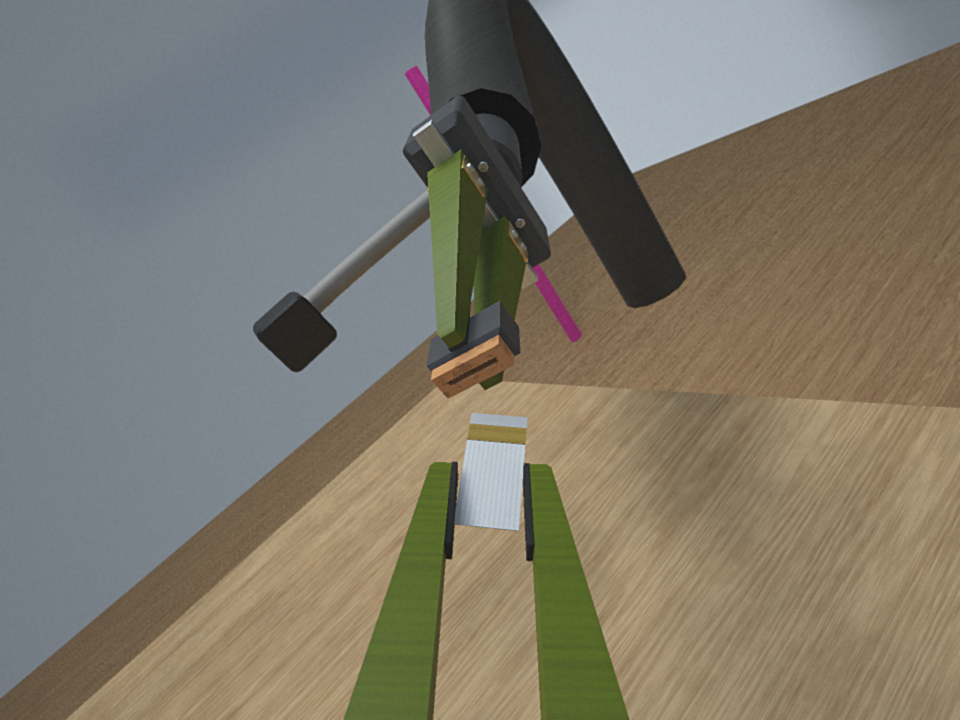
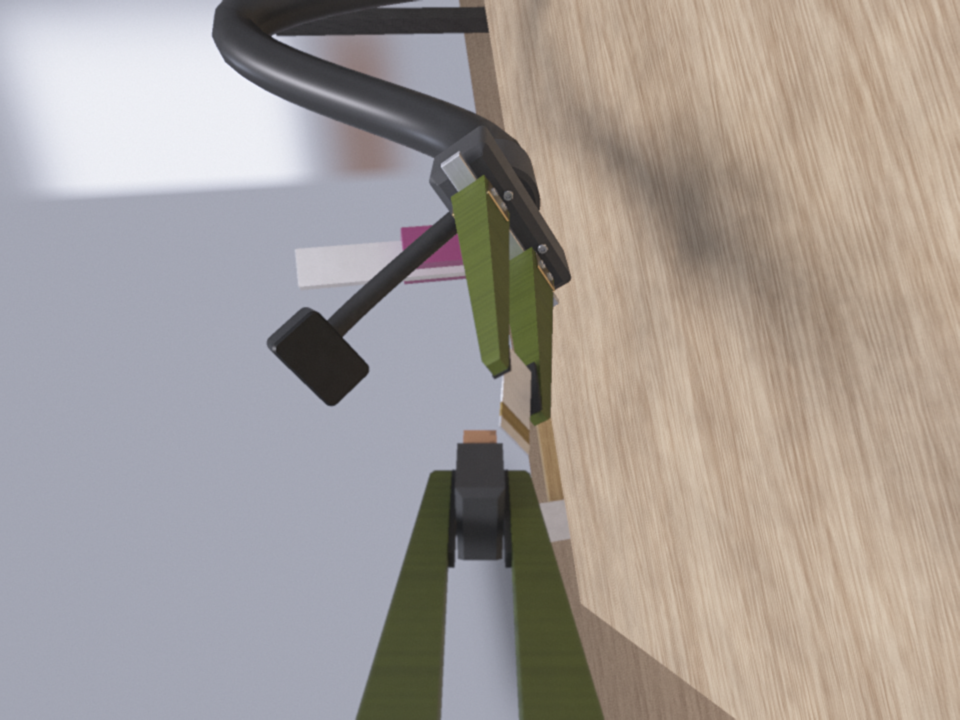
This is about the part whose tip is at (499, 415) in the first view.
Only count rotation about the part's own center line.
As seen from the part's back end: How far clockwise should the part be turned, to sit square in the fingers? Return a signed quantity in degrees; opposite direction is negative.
0
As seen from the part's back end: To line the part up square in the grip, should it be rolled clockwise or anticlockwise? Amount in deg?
0°
